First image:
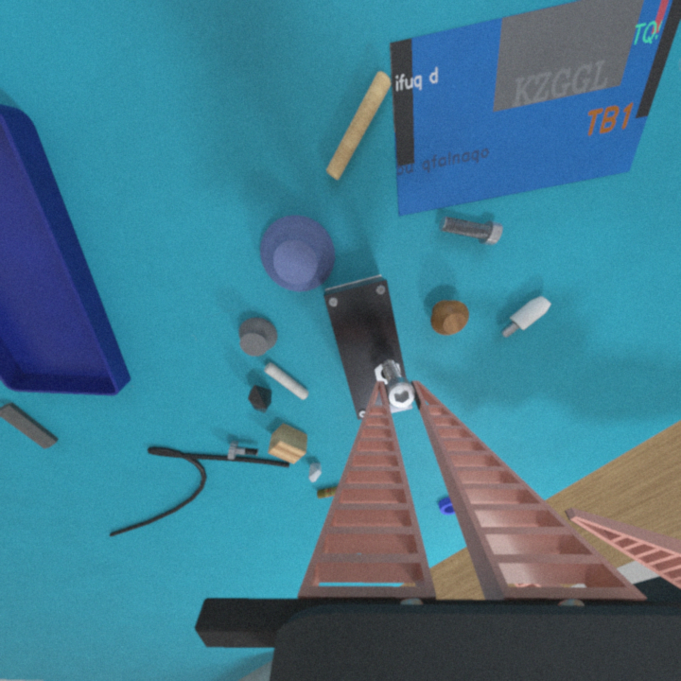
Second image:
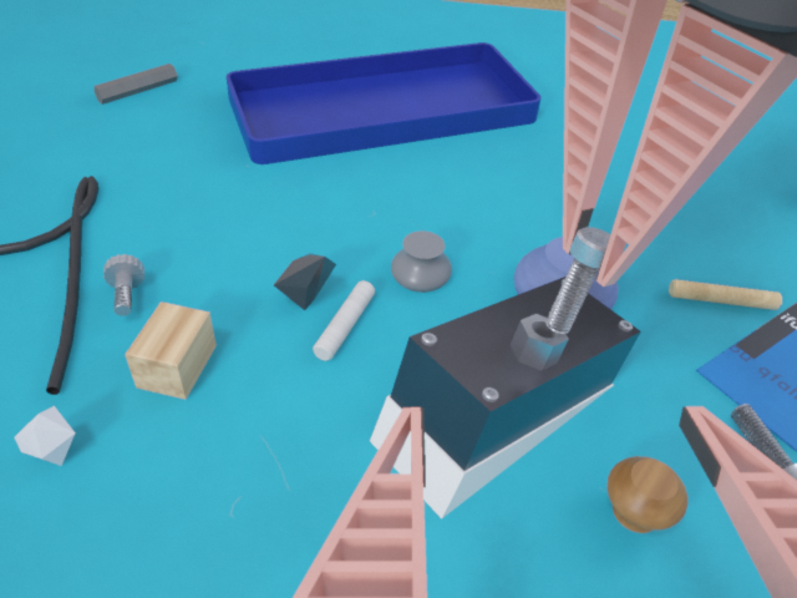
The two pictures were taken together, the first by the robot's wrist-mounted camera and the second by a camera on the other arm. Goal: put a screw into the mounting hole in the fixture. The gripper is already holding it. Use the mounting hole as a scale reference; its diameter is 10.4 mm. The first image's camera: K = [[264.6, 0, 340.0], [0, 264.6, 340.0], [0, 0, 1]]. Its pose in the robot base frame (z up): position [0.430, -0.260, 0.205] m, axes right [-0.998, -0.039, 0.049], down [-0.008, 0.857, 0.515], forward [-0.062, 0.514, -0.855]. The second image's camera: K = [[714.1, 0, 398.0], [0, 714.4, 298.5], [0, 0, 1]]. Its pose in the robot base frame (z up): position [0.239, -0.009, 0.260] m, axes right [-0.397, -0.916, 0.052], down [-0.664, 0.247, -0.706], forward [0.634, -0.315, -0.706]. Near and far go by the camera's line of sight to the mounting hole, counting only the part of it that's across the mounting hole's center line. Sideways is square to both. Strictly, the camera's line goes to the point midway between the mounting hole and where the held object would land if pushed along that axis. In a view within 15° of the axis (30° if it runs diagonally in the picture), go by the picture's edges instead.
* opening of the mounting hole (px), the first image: [388, 373]
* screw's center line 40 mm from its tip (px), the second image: [597, 241]
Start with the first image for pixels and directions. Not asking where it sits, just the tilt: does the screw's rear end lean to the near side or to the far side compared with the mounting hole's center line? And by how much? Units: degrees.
0 degrees
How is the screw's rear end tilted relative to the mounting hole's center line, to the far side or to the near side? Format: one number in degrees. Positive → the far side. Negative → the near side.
0
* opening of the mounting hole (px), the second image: [544, 329]
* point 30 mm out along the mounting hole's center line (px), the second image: [573, 266]
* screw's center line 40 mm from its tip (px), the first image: [401, 395]
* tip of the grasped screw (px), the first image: [389, 365]
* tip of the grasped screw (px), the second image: [557, 326]
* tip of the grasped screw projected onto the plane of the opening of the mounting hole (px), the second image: [556, 328]
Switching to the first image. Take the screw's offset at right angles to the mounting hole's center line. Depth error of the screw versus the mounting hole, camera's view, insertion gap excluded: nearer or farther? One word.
nearer
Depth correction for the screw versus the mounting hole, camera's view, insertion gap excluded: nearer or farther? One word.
farther
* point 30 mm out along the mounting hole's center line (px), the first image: [396, 394]
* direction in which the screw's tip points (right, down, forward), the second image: [-0.23, 0.79, 0.57]
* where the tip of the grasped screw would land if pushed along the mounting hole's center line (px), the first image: [388, 365]
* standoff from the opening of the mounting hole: 1 mm
